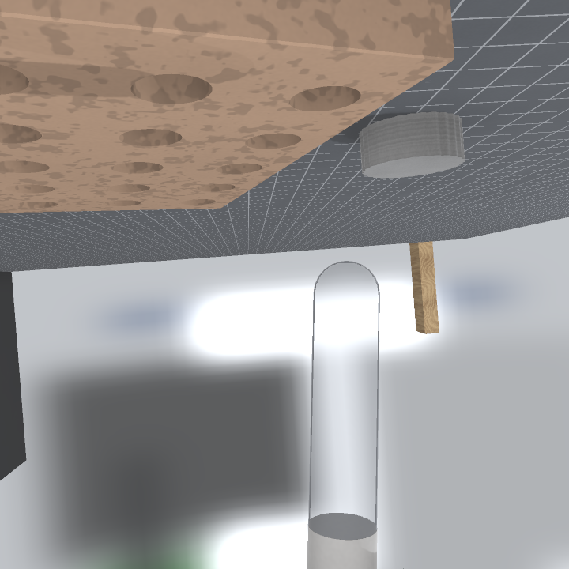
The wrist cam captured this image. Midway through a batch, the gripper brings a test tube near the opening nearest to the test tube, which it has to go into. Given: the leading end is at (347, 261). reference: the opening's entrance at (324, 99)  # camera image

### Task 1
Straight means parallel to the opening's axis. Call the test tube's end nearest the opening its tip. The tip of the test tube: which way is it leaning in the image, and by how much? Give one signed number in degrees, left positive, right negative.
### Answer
-5.3°

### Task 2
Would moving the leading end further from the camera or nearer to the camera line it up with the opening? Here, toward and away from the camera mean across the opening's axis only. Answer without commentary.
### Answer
Further

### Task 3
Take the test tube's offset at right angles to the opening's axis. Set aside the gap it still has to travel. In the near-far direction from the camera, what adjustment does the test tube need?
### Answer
Move it farther from the camera.

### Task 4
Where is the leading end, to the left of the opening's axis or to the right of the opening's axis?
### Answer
Right

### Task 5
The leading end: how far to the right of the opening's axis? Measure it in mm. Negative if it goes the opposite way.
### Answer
+1.6

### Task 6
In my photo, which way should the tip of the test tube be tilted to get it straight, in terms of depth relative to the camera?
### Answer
Toward the camera
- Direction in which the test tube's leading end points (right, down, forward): [0.03, -1.00, 0.06]

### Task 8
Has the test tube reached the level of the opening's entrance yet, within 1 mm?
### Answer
No
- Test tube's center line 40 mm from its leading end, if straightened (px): (365, 508)
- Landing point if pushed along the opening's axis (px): (334, 92)
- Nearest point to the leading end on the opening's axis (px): (337, 262)
